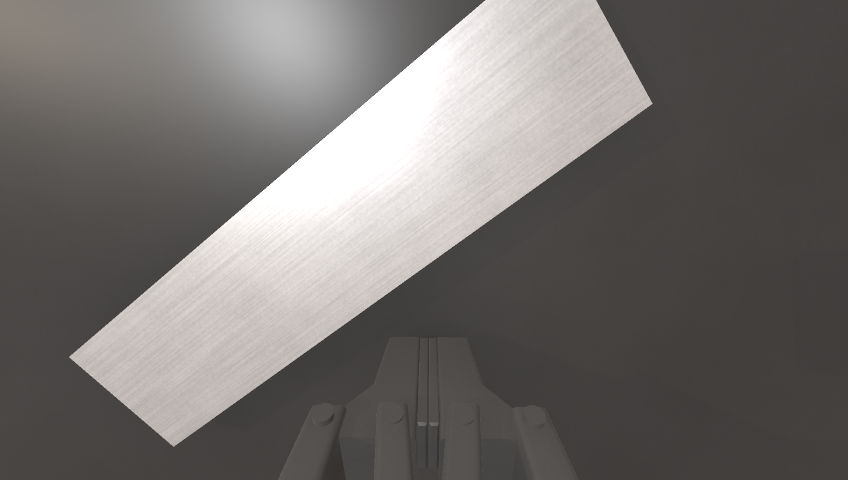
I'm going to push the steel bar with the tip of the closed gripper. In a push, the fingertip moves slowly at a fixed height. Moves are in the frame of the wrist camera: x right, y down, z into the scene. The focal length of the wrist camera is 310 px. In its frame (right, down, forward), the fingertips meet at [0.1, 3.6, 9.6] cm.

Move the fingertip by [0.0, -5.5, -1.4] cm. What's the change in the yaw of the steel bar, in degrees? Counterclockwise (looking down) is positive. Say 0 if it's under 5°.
21

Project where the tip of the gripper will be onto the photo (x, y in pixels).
[429, 169]

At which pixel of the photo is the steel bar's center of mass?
[332, 239]

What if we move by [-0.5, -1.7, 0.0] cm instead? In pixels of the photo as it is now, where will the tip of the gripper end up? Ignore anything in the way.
[410, 301]
